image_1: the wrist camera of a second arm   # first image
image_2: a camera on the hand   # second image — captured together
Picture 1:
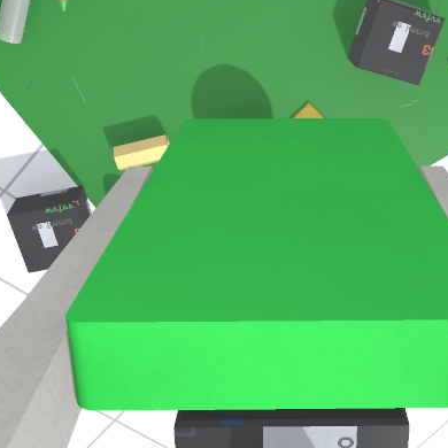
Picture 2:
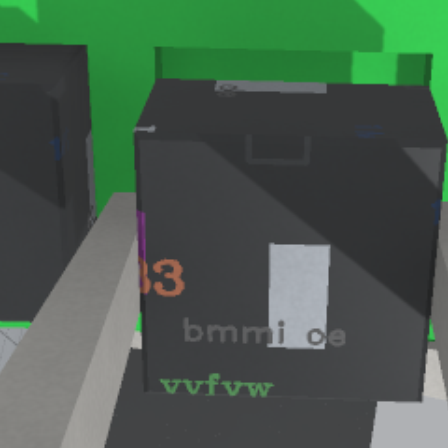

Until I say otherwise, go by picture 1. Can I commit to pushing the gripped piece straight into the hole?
Yes. It's lined up and straight, so push it straight in.
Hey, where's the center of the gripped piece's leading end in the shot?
[291, 352]
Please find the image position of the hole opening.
[291, 307]
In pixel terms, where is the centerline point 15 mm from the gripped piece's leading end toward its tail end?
[291, 414]
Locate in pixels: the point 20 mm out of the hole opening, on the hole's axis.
[291, 393]
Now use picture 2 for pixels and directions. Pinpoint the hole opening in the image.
[289, 178]
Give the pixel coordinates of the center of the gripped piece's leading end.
[288, 203]
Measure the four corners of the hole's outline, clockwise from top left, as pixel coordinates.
[154, 46], [433, 53], [411, 298], [161, 290]
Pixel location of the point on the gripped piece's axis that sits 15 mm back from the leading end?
[287, 246]
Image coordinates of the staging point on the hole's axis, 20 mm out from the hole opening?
[287, 230]
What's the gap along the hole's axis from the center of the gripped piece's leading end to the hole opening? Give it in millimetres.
10 mm
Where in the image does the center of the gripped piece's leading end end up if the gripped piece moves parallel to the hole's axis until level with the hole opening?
[289, 178]
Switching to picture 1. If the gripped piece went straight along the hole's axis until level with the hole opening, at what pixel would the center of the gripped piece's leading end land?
[291, 307]
